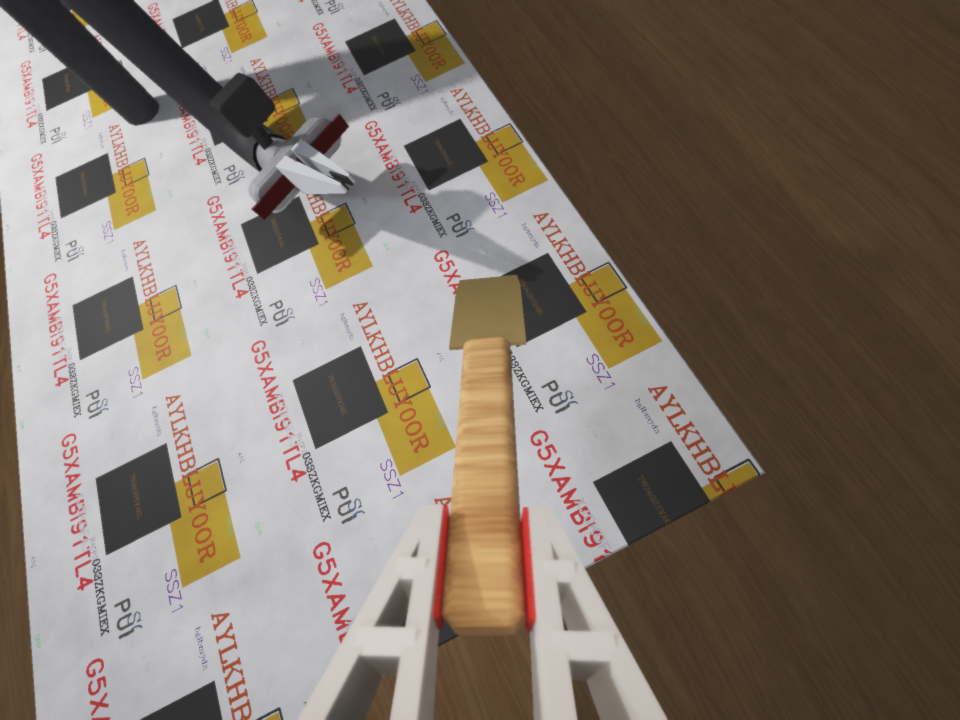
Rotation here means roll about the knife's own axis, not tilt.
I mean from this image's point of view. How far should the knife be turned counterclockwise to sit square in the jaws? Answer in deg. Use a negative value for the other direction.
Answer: -6

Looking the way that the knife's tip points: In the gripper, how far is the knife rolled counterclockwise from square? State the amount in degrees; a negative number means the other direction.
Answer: 6
